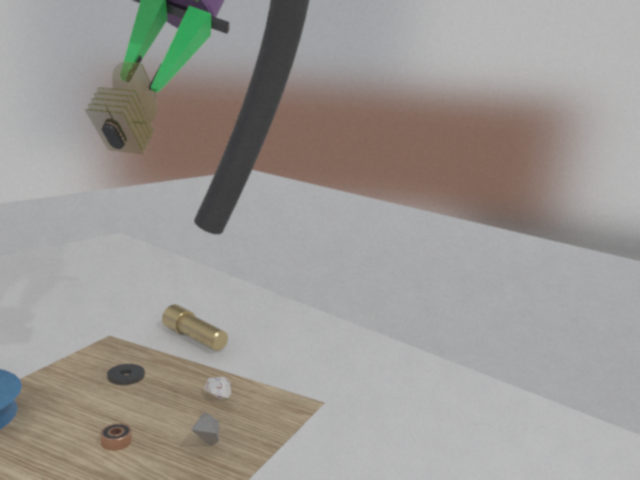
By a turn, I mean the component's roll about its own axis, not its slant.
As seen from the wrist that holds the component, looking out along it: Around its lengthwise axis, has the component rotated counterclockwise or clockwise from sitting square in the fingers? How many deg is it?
clockwise, 17.0 deg

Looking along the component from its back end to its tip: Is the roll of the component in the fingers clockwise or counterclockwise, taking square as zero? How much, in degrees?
clockwise, 17.0 deg

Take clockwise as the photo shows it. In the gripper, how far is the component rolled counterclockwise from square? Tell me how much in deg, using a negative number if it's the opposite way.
17.0

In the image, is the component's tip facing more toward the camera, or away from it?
toward

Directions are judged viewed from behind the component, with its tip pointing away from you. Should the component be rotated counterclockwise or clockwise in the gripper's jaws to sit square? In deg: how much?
counterclockwise, 17.0 deg
